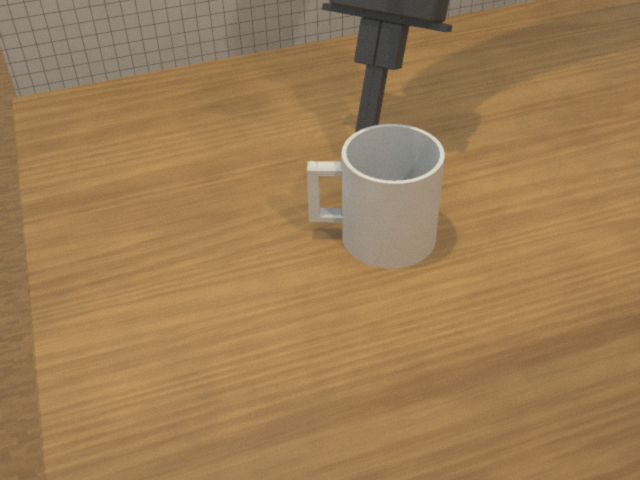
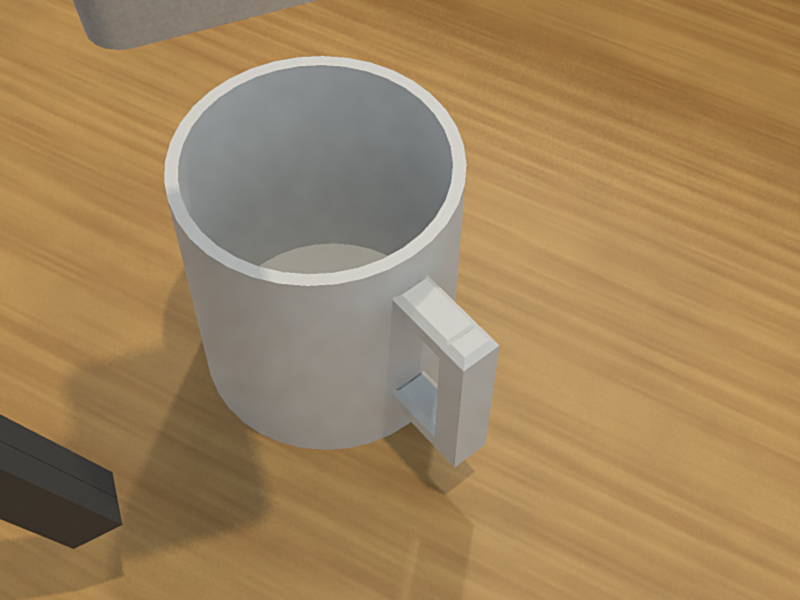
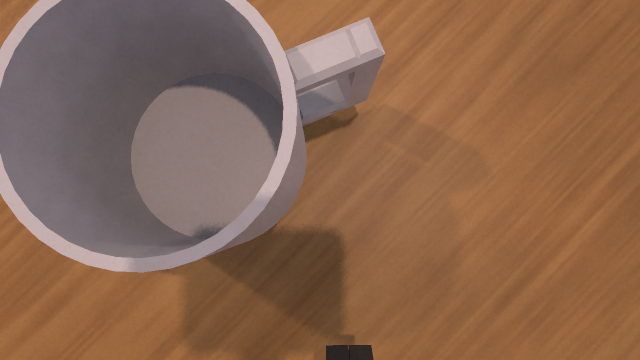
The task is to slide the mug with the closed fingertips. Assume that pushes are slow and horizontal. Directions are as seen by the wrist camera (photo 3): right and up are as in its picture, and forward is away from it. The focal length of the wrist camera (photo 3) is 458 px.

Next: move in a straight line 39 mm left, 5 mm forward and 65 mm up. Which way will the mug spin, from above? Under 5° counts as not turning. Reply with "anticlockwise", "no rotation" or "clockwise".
no rotation

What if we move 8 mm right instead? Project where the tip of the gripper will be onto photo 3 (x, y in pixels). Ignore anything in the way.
[370, 359]

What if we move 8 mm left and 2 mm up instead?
[325, 354]

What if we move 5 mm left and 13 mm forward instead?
[334, 345]
